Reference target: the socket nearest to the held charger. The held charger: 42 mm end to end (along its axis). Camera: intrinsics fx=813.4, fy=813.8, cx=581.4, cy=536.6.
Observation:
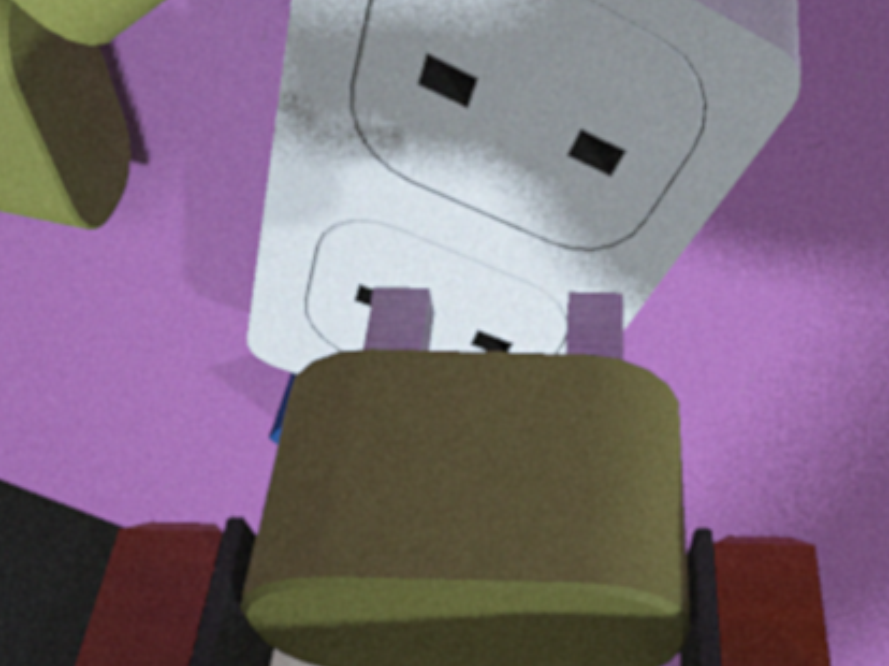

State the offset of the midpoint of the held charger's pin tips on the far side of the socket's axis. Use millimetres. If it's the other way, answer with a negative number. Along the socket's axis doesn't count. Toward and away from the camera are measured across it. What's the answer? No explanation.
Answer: -1.3
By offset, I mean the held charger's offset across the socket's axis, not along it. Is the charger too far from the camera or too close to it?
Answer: Too close to the camera, by 1.3 mm.
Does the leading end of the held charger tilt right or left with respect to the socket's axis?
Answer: Left
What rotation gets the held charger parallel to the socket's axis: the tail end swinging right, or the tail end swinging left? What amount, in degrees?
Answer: 5° left
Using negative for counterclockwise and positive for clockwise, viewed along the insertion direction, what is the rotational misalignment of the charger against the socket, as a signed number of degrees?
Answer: -24°
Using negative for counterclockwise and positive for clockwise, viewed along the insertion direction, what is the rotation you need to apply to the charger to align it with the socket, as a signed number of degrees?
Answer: +24°
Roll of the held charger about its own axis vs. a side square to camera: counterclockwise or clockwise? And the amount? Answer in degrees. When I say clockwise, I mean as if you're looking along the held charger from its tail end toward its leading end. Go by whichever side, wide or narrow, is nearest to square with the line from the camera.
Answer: 8° counterclockwise
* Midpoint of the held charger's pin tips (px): (500, 299)
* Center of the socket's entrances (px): (524, 118)
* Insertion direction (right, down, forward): [0.10, -0.87, 0.48]
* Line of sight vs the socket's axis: 36°
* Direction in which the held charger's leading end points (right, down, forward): [0.02, -0.88, 0.47]
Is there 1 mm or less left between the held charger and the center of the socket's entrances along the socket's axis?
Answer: No
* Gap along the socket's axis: 34.4 mm
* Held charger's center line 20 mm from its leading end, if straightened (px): (471, 439)
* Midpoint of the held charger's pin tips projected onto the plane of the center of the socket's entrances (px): (538, 113)
